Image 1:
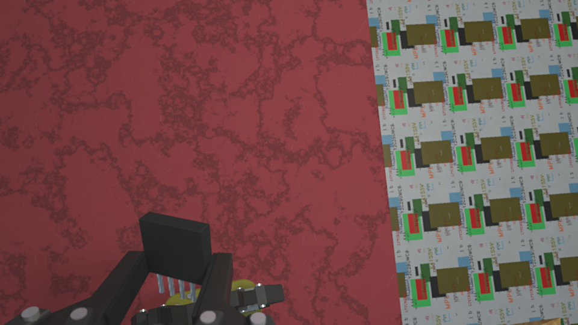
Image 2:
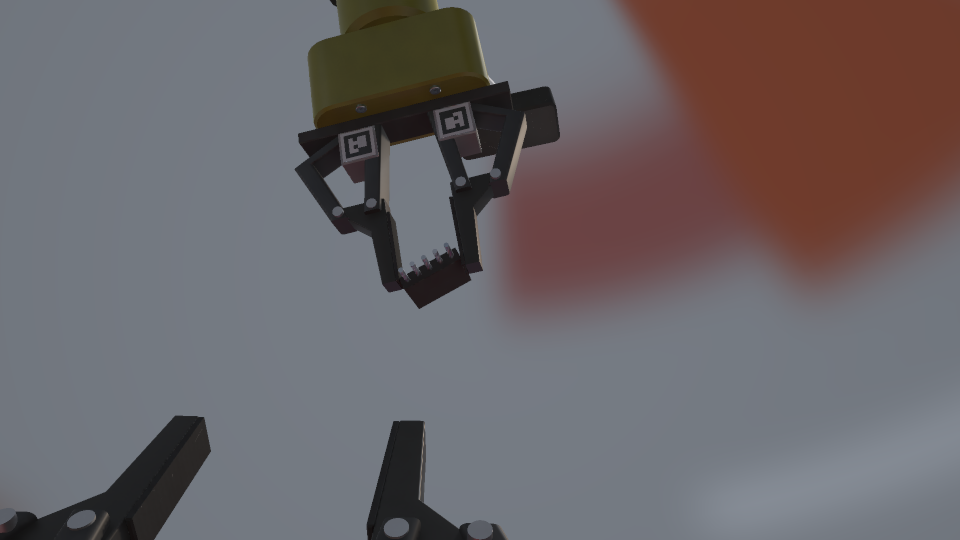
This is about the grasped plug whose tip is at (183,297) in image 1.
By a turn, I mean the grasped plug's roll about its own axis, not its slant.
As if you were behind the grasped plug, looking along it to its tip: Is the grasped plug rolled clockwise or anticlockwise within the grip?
Clockwise
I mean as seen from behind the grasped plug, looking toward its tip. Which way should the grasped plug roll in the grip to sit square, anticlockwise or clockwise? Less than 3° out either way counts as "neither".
Anticlockwise
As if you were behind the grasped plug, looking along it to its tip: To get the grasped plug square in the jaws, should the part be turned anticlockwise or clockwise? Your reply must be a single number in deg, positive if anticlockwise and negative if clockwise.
+17
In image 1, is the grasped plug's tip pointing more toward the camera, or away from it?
Away
